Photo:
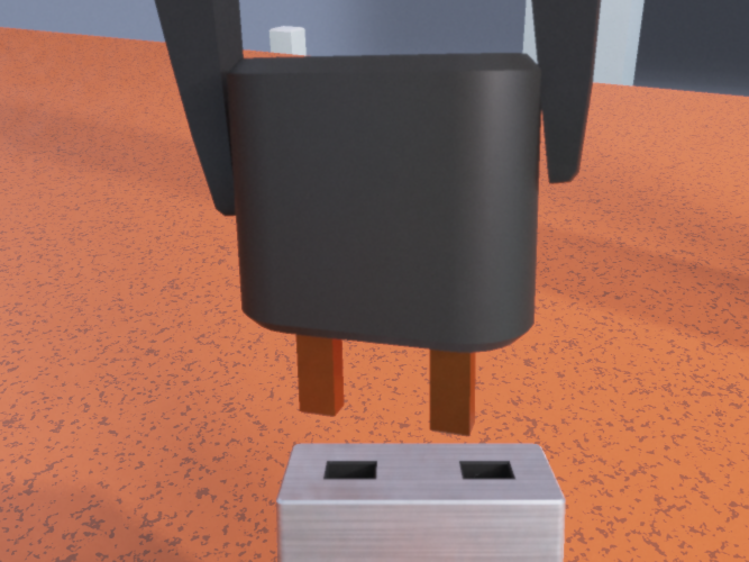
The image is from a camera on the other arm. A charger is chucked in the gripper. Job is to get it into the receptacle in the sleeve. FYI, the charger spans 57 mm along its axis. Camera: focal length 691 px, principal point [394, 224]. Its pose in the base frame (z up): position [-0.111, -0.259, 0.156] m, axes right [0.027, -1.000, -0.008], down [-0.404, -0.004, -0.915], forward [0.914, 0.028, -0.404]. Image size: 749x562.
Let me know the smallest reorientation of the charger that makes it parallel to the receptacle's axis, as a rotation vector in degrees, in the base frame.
[1, 4, 0]
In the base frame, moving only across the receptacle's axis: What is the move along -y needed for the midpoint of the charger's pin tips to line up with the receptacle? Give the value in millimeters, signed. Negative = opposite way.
5.4
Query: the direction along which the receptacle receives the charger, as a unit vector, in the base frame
[-0.27, 0.00, -0.96]
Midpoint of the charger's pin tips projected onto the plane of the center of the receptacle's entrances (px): [385, 469]
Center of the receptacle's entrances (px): [418, 469]
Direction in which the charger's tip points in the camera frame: [0.01, 0.98, 0.22]
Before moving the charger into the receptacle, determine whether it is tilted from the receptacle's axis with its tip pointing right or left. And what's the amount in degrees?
0.7° right
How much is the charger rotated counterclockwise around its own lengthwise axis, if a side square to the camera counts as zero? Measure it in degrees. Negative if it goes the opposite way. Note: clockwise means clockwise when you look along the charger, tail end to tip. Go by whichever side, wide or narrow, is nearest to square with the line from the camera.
-18.6
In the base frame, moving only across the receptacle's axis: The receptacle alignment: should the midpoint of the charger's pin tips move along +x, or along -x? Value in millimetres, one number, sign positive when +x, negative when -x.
0.0
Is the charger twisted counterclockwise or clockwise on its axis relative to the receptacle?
Clockwise
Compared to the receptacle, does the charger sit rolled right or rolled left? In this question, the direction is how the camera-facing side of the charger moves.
Left
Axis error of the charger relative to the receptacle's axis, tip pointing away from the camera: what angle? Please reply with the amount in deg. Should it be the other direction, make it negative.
4.4
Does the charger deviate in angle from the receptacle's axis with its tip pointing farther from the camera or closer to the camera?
Farther
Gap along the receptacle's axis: 8.4 mm
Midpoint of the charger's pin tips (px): [385, 419]
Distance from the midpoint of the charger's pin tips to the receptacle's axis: 5.4 mm
